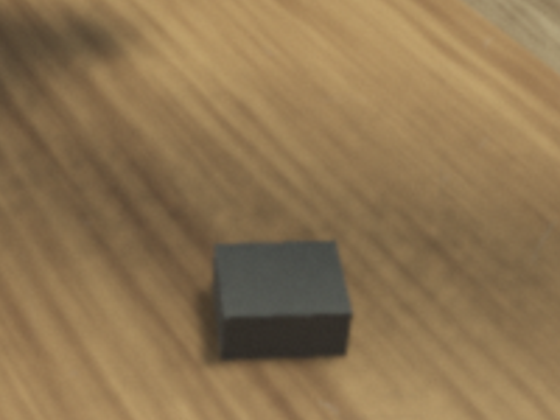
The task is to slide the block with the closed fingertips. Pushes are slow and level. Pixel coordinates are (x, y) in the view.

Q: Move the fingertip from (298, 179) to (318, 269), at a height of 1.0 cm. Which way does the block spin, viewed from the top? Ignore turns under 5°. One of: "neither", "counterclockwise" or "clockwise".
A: clockwise

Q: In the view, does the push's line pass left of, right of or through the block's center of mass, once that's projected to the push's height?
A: Right of it

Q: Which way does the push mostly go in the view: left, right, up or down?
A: down
